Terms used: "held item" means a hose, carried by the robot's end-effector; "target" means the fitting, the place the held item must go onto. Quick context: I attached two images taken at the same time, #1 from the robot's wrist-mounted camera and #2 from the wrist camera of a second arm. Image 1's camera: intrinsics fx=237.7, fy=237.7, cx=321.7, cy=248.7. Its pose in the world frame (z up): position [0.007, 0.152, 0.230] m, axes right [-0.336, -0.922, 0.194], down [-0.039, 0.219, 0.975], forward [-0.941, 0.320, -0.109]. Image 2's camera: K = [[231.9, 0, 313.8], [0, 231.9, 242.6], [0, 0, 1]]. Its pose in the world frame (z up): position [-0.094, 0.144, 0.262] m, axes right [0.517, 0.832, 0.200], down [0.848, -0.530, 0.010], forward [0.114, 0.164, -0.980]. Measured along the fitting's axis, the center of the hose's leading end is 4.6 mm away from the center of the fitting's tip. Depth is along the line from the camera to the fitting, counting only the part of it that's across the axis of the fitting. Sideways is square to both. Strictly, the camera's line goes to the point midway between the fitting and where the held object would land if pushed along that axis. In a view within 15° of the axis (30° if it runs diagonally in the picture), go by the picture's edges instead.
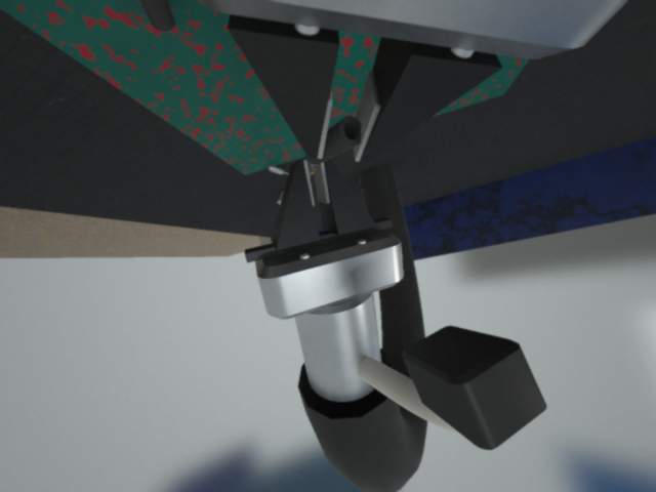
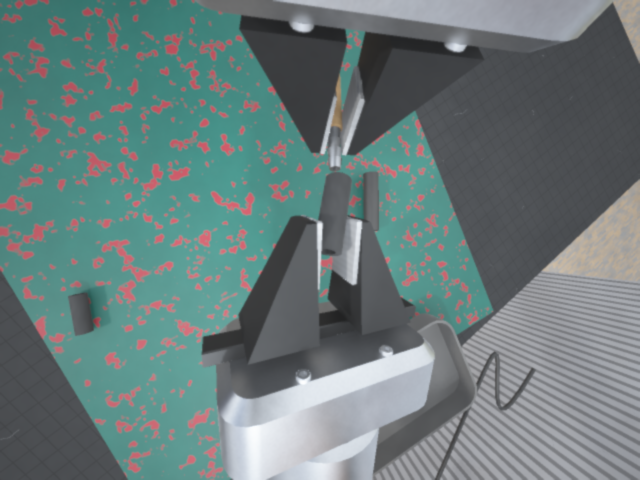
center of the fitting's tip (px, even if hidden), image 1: [316, 156]
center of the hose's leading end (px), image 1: [315, 153]
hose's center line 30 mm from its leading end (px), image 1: [349, 132]
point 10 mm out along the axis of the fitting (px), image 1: [321, 149]
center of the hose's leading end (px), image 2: [338, 179]
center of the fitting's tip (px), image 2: [335, 168]
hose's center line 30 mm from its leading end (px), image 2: [327, 248]
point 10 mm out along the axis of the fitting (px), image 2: [335, 191]
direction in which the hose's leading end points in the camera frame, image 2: [0.17, -0.94, 0.30]
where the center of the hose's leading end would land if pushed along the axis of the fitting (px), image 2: [338, 169]
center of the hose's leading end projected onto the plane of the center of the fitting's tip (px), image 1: [313, 156]
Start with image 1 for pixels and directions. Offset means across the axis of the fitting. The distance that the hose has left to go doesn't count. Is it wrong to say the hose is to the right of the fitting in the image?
Yes
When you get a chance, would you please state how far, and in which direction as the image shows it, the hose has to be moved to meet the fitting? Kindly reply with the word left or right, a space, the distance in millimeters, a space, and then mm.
right 1.3 mm
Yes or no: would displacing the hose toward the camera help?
No
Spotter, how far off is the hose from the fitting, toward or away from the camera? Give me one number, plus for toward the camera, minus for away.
+0.8 mm
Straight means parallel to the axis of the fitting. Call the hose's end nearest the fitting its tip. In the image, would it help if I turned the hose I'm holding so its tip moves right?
Yes
